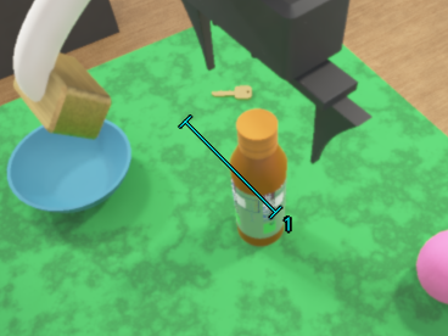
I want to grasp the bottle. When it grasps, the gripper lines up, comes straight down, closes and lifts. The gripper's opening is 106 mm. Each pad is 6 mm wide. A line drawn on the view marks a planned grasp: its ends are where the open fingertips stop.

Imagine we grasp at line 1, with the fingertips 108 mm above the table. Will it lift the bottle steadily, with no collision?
No.
